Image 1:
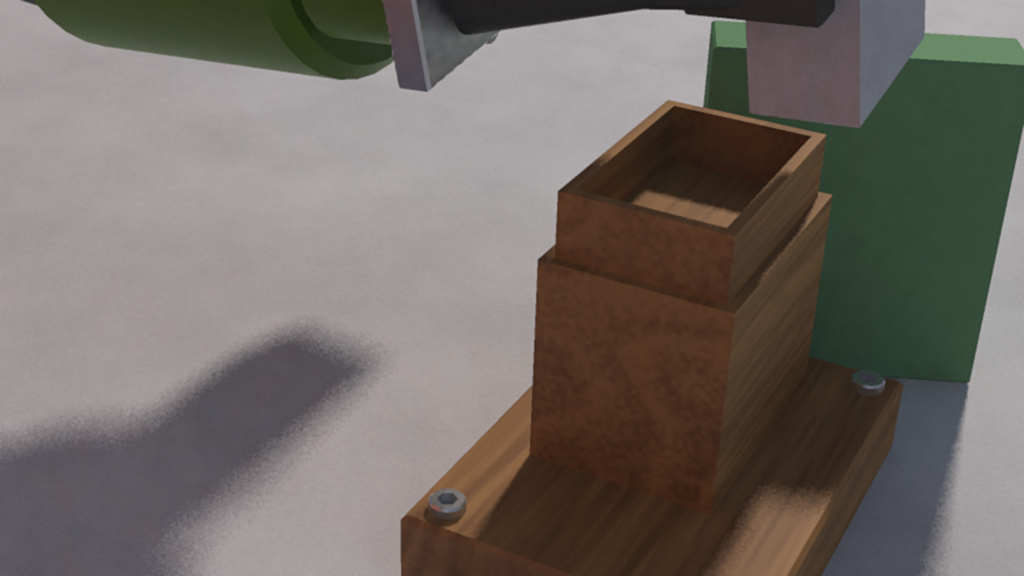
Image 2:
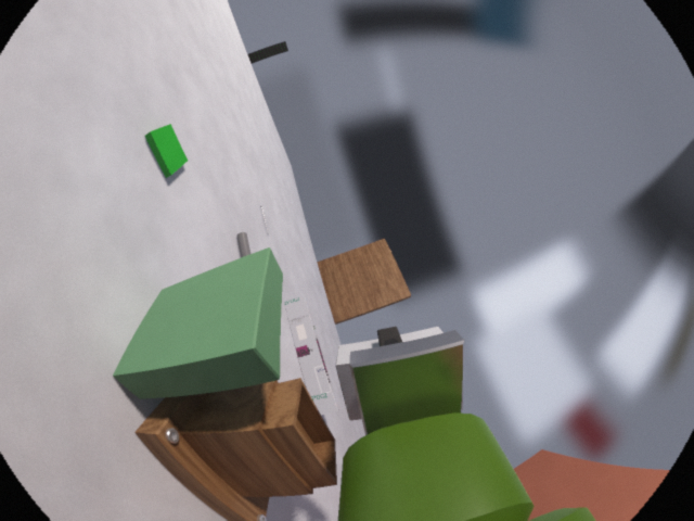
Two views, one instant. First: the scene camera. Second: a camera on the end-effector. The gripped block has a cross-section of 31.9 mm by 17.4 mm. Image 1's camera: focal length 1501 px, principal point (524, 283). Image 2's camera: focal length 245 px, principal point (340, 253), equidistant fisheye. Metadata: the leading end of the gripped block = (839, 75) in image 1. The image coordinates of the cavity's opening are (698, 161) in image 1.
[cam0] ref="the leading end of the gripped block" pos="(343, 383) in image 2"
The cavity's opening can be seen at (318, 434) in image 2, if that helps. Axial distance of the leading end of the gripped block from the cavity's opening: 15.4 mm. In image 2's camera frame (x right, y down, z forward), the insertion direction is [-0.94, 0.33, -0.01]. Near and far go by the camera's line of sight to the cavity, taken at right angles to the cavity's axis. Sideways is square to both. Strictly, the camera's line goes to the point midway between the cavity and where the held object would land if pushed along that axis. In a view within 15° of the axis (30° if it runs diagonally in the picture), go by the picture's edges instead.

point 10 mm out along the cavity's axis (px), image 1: (703, 104)
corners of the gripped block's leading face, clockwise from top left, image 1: (823, 29), (921, 39), (858, 128), (753, 114)
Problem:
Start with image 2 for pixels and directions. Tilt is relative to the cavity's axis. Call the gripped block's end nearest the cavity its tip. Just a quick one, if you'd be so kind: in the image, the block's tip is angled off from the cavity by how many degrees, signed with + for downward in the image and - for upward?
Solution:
-10°
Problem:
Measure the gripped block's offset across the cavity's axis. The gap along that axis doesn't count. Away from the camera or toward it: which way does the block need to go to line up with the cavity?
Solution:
toward
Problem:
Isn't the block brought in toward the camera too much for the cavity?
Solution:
No
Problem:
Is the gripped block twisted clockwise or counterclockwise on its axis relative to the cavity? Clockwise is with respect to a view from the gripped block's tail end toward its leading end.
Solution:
clockwise
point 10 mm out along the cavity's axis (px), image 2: (341, 428)
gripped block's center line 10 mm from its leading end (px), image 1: (839, 17)
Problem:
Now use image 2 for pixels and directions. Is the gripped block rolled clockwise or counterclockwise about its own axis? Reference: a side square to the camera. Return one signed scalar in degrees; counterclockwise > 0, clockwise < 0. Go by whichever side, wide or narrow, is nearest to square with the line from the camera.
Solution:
36
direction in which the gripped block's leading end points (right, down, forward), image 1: [0.12, 0.83, 0.55]
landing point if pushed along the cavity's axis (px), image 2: (311, 392)
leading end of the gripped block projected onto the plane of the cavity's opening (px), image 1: (826, 165)
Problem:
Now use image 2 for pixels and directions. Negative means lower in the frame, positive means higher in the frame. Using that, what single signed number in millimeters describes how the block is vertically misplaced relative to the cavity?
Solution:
+19 mm
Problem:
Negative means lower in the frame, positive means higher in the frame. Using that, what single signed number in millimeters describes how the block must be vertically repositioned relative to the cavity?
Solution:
-19 mm
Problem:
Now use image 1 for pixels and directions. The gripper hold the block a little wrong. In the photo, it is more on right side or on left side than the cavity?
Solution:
Right side
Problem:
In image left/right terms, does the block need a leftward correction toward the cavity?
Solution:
Yes
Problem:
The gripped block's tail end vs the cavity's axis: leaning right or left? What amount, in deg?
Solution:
8° left
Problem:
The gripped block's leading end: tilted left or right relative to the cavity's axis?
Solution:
right
